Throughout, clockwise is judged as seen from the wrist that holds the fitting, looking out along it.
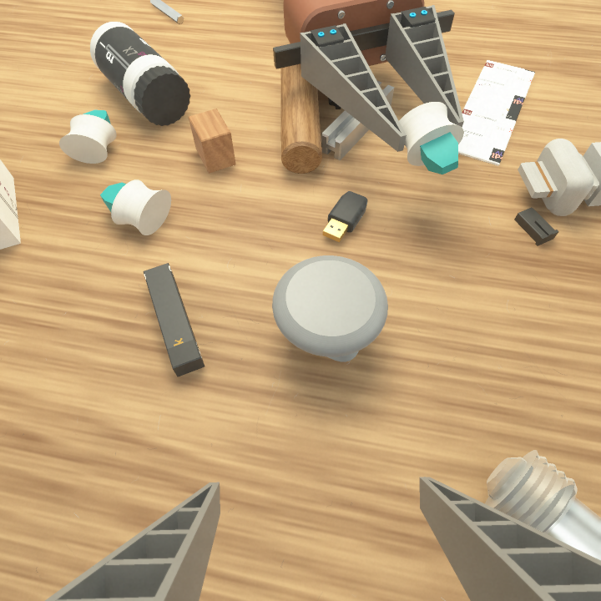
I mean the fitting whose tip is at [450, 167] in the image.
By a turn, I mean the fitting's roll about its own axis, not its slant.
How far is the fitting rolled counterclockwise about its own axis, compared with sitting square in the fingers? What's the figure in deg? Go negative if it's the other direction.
-16
